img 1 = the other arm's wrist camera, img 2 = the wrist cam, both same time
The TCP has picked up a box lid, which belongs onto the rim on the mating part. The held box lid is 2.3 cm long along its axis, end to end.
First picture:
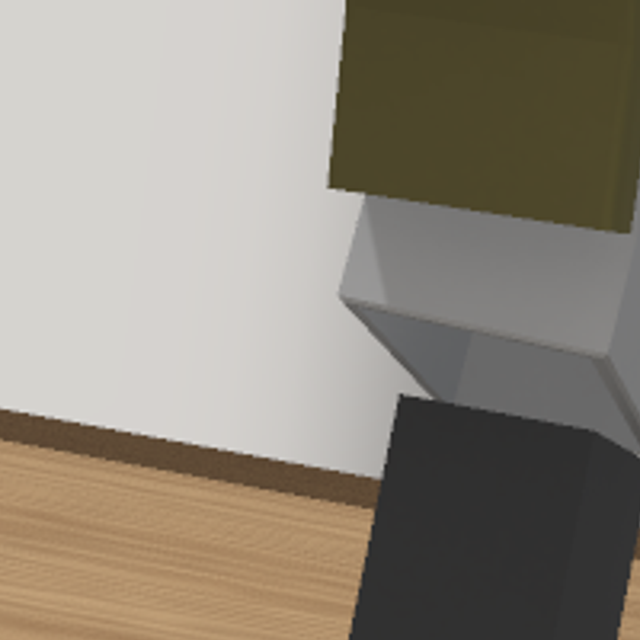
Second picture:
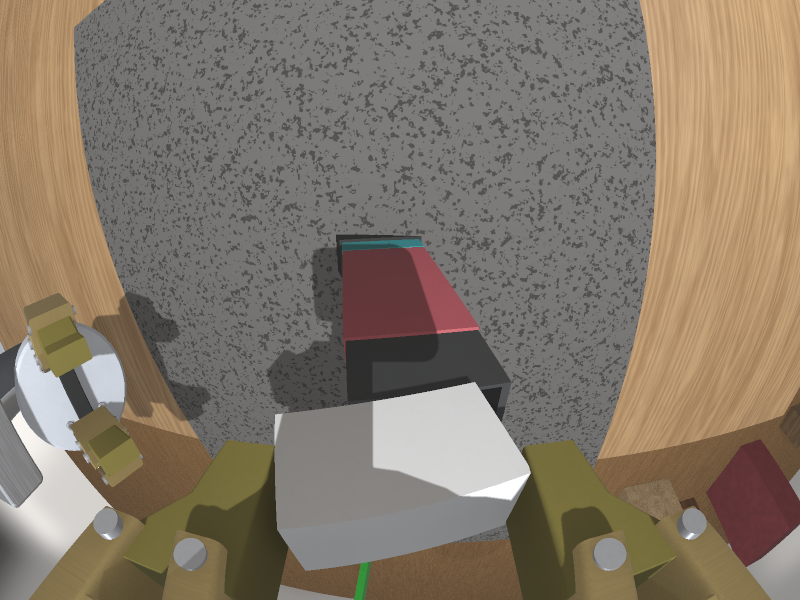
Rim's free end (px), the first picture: (535, 431)
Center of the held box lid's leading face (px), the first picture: (513, 386)
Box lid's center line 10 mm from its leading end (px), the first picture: (546, 260)
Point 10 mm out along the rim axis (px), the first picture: (560, 308)
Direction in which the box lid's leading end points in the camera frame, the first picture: [-0.24, 0.95, -0.20]
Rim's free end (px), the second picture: (431, 418)
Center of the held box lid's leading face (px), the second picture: (380, 432)
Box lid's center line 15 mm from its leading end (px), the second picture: (399, 495)
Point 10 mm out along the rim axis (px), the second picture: (443, 455)
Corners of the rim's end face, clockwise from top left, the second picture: (347, 401), (511, 382), (499, 429), (354, 449)
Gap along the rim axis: 2.4 mm
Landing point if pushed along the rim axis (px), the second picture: (378, 423)
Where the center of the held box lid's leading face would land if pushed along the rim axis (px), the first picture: (507, 418)
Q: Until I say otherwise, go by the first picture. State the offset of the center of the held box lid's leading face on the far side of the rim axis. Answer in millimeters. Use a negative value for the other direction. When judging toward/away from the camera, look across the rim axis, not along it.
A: -10.7
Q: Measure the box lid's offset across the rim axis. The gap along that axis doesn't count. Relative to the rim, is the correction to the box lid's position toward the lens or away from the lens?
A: Away from the lens
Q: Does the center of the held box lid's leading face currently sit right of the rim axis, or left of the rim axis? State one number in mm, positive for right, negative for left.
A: -2.3
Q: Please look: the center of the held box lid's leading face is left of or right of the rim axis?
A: Left
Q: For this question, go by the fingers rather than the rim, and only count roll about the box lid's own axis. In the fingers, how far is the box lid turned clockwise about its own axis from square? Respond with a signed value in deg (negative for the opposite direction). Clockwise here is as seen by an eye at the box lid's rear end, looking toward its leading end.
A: 0.5
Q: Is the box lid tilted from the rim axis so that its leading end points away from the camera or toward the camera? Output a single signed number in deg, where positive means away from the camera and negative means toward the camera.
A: -5.6
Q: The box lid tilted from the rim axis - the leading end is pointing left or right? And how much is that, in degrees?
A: 3.0° left
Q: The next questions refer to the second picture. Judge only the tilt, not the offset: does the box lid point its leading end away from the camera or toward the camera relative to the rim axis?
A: Toward
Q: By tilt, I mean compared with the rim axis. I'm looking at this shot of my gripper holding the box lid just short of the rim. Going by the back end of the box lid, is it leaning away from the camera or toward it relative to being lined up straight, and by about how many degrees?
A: Away from the camera, 2.9°
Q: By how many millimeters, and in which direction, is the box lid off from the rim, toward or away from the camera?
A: 2.0 mm toward the camera
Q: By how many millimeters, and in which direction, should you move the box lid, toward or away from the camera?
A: 2.0 mm away from the camera
